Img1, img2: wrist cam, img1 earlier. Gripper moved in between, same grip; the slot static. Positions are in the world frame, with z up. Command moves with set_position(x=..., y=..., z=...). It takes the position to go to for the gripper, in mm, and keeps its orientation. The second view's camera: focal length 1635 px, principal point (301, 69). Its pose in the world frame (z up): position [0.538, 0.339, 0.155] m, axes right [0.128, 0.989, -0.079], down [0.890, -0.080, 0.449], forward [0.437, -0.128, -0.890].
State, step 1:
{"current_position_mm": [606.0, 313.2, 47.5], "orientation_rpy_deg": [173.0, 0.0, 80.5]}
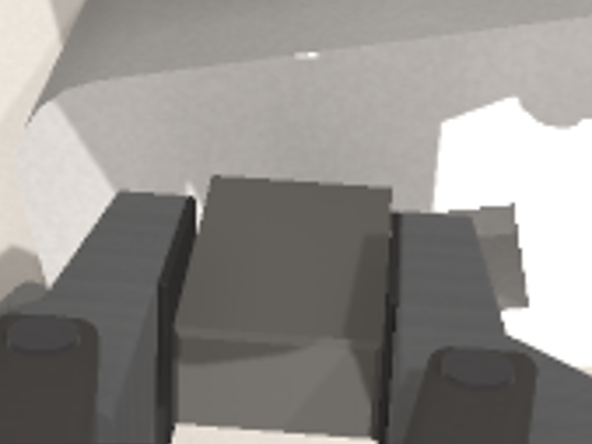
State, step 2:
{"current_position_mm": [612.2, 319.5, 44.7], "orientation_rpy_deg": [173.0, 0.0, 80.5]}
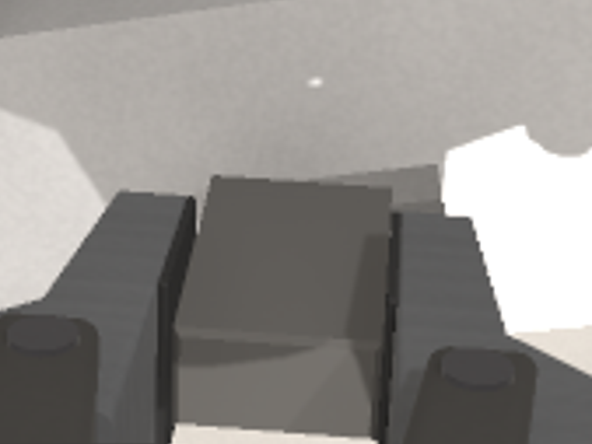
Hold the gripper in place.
set_position(x=612.2, y=319.5, z=44.7)

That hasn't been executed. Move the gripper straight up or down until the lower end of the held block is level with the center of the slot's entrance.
set_position(x=612.2, y=319.5, z=43.5)
